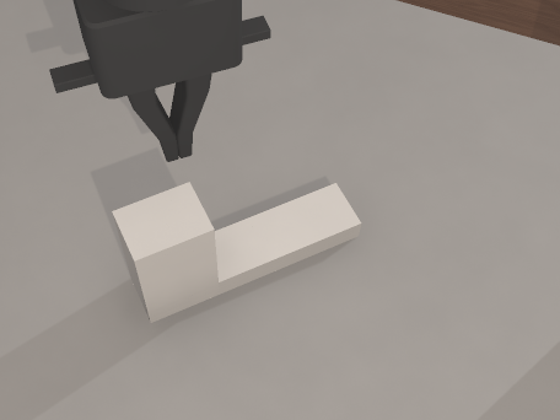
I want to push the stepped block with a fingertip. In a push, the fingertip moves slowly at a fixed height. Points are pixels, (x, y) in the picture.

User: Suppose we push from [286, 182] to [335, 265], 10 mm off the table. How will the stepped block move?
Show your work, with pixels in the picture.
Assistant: In the picture, it goes mostly down.
The center of mass is at [205, 249]. Projected to the push's height, it's at [206, 265].
The push's line passes right of the center of mass.
Pushing down, right of the center of mass, turns it clockwise.
Answer: It slides, and turns clockwise by about 35° (seen from above).
